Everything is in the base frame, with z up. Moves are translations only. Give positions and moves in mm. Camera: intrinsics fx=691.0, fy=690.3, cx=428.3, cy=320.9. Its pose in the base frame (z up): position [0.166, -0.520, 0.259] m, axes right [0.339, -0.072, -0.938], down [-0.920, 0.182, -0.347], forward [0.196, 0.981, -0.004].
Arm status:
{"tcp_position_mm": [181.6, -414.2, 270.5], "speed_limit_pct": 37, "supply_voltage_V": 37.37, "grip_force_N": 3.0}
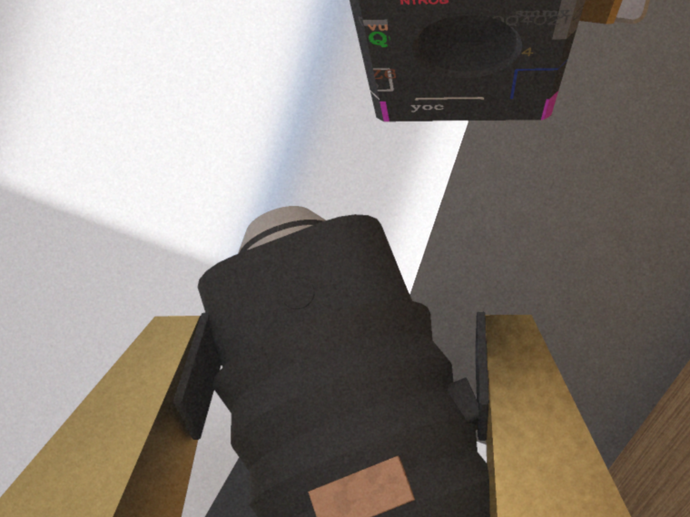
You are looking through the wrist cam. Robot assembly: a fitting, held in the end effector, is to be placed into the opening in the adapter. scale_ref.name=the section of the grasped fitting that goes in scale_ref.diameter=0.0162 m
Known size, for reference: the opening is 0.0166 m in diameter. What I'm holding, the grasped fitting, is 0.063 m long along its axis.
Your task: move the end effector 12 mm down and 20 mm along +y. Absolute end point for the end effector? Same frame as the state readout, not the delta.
[181.6, -394.2, 258.5]
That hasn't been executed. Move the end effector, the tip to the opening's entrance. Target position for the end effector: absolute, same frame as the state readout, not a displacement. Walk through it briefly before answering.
Now at [181.6, -414.2, 270.5]
Move by [38.1, -5.3, -18.4]
x: 181.6 + 38.1 = 219.7
y: -414.2 - 5.3 = -419.5
z: 270.5 - 18.4 = 252.1
=> [219.7, -419.5, 252.1]
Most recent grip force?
3.0 N
